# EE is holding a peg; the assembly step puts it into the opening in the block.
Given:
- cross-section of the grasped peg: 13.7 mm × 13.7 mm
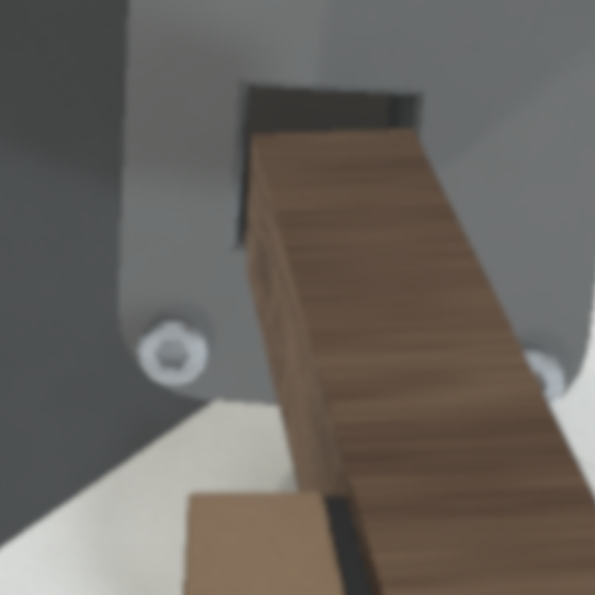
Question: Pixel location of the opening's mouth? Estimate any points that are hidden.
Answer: x=324, y=172
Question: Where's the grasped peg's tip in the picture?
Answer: x=328, y=201
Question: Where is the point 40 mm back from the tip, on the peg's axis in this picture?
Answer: x=457, y=567
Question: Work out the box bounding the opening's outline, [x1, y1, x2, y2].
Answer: [235, 85, 416, 257]
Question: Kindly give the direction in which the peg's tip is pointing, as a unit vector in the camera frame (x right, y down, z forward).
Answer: [-0.06, -0.45, 0.89]
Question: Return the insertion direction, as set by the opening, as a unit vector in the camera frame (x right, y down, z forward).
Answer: [0.12, -0.24, 0.96]
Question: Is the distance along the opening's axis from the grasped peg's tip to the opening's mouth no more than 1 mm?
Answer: no
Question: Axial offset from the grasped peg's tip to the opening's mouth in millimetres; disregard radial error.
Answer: 9.7 mm
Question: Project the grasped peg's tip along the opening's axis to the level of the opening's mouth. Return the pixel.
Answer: x=325, y=164
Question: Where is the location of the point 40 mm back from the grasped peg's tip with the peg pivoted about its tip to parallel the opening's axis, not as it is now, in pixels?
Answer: x=347, y=443
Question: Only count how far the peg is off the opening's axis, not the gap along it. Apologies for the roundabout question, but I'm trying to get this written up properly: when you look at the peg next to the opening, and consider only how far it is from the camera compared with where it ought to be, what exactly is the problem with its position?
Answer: It's too close to the camera
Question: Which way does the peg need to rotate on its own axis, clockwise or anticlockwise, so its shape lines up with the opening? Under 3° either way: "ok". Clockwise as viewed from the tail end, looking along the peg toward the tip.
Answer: ok
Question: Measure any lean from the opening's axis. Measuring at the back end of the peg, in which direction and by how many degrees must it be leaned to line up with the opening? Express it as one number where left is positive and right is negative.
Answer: +8.5°
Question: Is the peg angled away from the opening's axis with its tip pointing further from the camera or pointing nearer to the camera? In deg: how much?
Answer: nearer, 13.7°
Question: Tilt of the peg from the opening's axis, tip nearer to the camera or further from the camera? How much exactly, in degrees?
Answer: nearer, 13.7°
